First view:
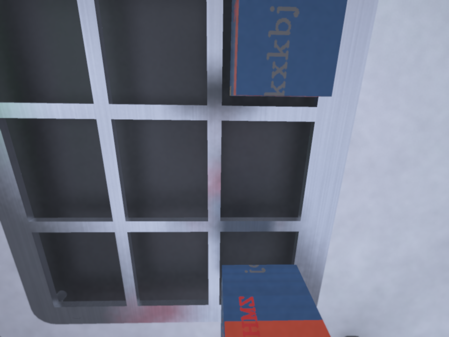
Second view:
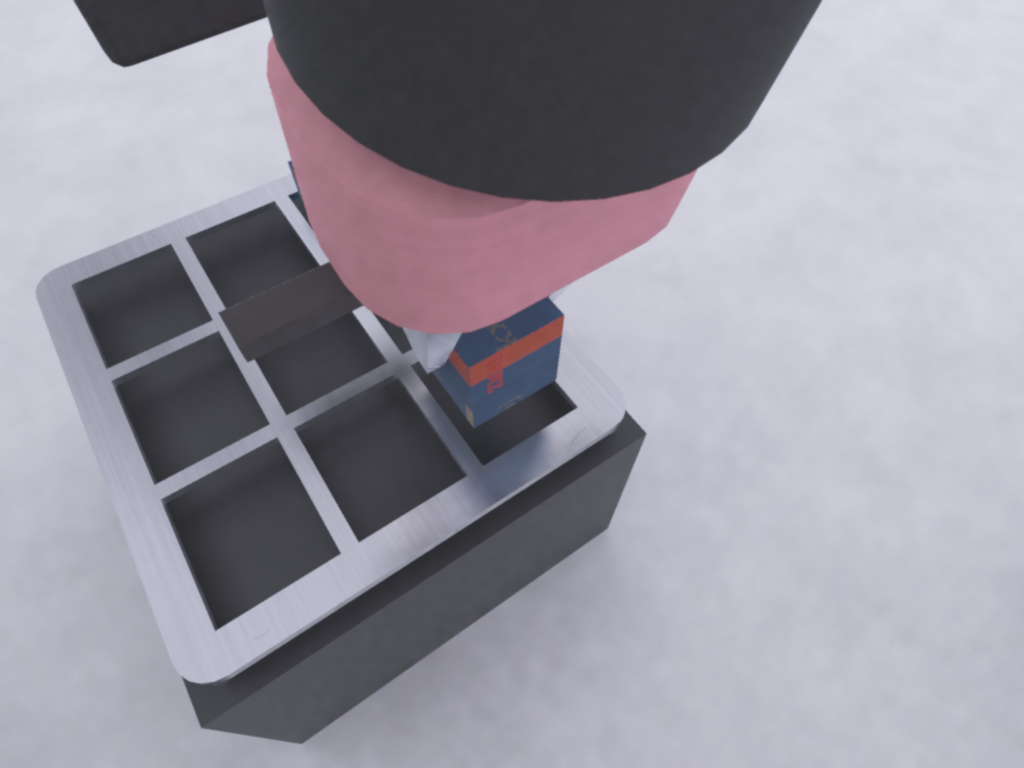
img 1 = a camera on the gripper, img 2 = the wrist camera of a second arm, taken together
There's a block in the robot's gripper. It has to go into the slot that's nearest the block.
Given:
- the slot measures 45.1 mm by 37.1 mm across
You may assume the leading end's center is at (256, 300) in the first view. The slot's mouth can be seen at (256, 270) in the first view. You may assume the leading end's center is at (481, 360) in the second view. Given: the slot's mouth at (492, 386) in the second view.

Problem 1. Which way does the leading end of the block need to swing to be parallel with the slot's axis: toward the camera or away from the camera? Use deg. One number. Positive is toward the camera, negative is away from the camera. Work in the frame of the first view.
-0.1

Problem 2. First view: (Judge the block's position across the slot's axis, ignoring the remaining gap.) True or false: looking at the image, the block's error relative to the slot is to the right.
False

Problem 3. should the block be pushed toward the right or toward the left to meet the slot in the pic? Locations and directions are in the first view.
toward the right

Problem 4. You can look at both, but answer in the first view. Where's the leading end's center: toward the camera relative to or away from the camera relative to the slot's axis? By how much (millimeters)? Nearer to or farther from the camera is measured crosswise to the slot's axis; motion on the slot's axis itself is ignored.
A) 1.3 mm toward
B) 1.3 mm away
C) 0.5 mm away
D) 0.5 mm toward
A

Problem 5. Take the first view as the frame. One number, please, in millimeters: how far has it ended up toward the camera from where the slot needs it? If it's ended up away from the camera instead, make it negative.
+1.3 mm

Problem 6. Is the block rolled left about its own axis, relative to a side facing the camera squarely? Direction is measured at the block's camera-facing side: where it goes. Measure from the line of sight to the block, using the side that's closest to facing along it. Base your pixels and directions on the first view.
No

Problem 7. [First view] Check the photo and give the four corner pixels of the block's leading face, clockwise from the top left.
(221, 264), (296, 264), (286, 331), (220, 332)

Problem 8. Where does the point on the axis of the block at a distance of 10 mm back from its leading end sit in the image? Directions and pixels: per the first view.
(260, 324)

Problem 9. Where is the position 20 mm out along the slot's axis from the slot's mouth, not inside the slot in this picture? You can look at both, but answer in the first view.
(265, 306)

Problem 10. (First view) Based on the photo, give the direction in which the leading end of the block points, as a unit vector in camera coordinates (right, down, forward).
[-0.03, -0.32, 0.95]

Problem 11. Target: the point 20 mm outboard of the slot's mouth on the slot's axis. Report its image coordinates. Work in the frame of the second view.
(491, 351)

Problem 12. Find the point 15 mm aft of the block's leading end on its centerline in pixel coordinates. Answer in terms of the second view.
(479, 330)

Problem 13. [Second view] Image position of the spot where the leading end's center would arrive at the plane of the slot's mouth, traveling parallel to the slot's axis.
(483, 389)

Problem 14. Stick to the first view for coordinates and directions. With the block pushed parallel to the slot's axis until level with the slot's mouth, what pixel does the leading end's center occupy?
(250, 269)

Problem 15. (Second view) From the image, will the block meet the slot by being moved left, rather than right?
No

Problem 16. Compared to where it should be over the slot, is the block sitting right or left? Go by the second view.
left
